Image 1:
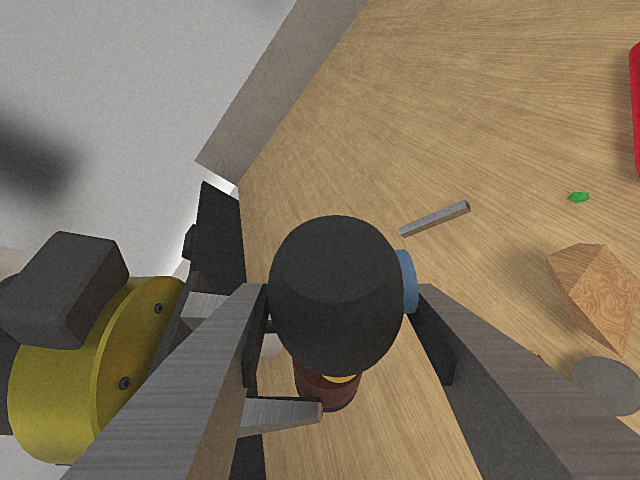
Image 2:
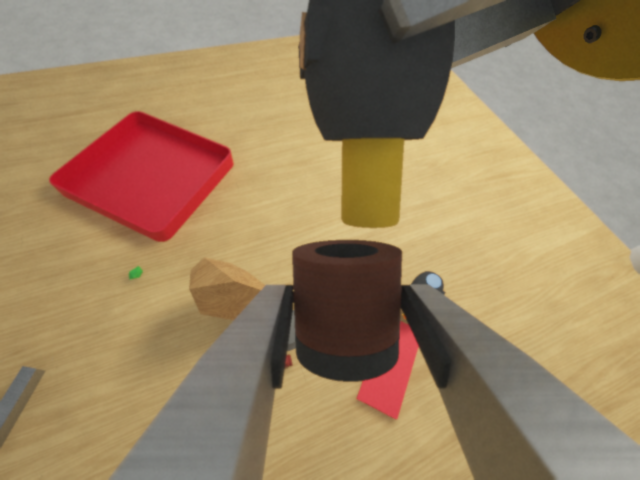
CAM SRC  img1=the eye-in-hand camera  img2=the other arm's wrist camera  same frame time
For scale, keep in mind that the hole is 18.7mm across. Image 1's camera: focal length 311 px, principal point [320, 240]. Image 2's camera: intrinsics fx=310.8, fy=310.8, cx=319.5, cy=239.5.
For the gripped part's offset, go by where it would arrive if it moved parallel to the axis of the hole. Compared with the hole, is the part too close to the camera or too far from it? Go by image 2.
Too far

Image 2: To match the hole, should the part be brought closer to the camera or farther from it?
Closer

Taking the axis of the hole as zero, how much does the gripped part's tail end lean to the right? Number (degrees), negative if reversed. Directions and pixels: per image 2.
1

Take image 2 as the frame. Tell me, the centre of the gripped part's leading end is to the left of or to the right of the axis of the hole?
right

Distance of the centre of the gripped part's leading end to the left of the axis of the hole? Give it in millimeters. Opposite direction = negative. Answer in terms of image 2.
-7

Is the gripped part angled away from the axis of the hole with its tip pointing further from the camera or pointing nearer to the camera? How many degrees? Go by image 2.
further, 4°
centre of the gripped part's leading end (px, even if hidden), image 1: [338, 360]
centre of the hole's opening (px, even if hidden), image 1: [329, 350]
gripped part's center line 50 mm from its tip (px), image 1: [335, 287]
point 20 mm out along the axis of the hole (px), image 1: [331, 327]
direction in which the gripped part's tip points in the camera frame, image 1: [0.06, 0.68, 0.73]
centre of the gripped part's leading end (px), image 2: [369, 221]
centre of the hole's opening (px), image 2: [346, 249]
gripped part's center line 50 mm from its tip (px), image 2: [376, 31]
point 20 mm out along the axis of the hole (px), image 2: [346, 180]
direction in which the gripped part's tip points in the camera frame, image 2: [0.01, 0.96, 0.27]
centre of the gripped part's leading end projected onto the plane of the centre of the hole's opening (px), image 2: [369, 246]
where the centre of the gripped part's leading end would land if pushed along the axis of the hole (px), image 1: [337, 368]
